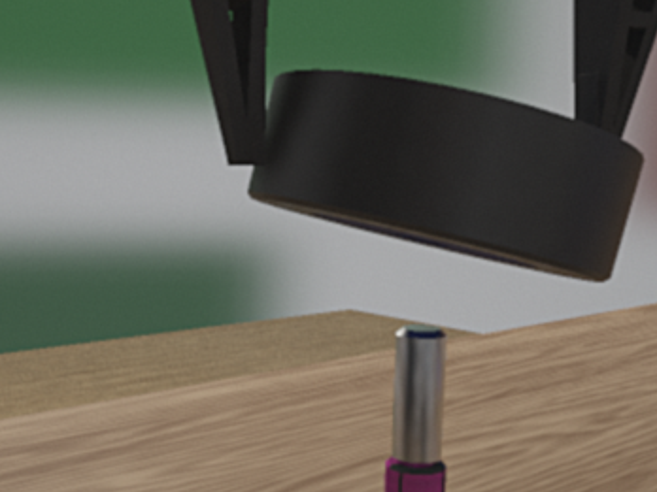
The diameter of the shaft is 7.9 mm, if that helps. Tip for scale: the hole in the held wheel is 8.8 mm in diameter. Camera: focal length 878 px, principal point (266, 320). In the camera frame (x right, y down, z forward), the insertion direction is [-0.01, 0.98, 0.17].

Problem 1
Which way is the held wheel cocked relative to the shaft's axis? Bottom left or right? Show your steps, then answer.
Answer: Bottom at (421, 240)
10 mm back along its center line: (438, 176)
If it were straight, that would be at (424, 174)
The difference has a component of 14.0 px right
At about 6.66 px/mm, that's 14.0 / 6.66 = 2.1 mm
Its tail end leans asin(2.1 / 10) = 12° that way, so its bottom points left
Final answer: left
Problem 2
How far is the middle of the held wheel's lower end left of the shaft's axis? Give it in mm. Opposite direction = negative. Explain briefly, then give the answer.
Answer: Bottom at (421, 240), shaft at (421, 327)
Gap along the axis ≈ 13.5 mm
Pushed straight on, it lands at (417, 326)
Its miss has a component of 3.9 px left
Scale that way ≈ 6.51 px/mm
Offset = 3.9 / 6.51 = 0.6 mm
Final answer: +0.6
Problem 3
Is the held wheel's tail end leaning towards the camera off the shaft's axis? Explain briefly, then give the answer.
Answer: If it were straight, the held wheel would be seen about 85° from end-on
It's seen about 92° from end-on
Its tail end leans 92 - 85 = 7° away from the camera, so its bottom points towards the camera
Final answer: no
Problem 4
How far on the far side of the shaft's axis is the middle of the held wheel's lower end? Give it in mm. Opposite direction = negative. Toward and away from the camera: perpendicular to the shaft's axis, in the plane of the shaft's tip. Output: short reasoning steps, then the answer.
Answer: Bottom at (421, 240), shaft at (421, 327)
Gap along the axis ≈ 13.5 mm
Pushed straight on, it lands at (417, 326)
Its miss has a component of 1.3 px away from the camera
Scale that way ≈ 1.12 px/mm
Offset = 1.3 / 1.12 = 1.2 mm
Final answer: +1.2
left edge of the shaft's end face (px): (402, 326)
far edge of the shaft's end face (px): (421, 324)
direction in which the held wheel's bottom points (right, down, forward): [-0.24, 0.97, 0.10]
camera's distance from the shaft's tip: 13.8 cm
